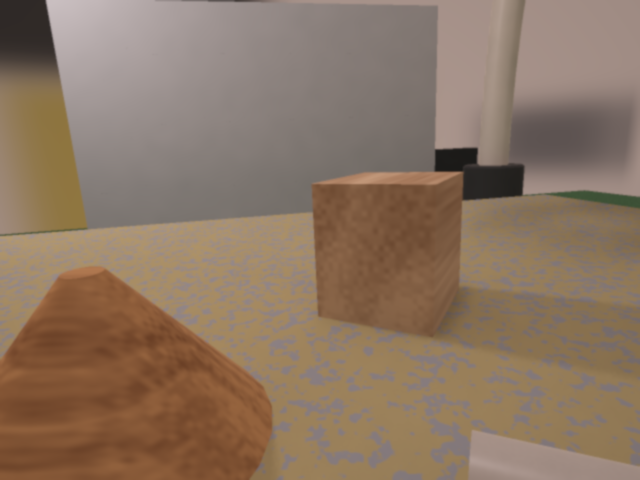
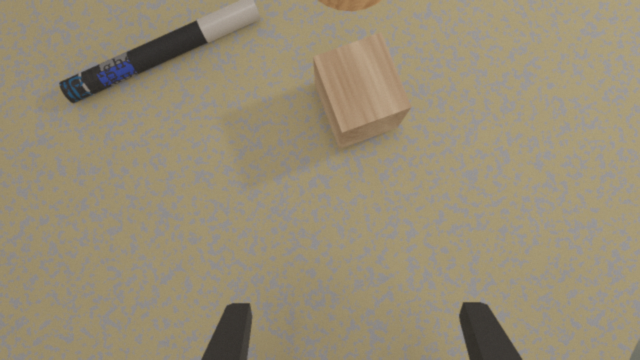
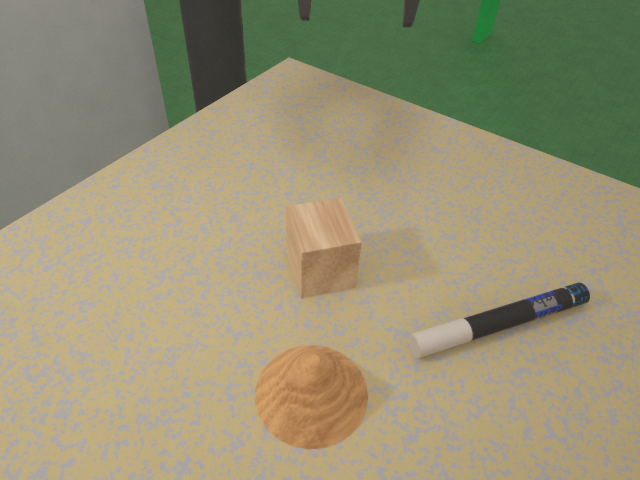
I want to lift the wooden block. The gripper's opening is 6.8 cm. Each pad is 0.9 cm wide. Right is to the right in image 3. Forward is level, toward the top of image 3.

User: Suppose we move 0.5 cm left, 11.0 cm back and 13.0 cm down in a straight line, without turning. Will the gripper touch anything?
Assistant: Yes
